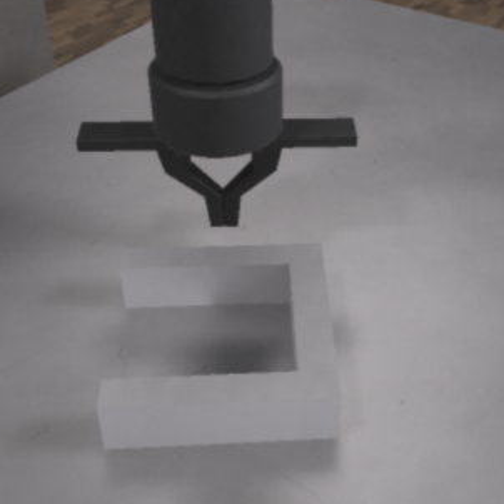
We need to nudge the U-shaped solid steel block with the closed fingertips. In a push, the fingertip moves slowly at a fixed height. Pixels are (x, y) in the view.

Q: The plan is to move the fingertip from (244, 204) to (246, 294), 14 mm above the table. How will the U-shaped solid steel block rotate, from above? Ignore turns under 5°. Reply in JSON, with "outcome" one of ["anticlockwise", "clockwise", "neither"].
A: {"outcome": "neither"}

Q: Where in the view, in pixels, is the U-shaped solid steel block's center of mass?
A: (248, 335)

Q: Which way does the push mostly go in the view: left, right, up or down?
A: down
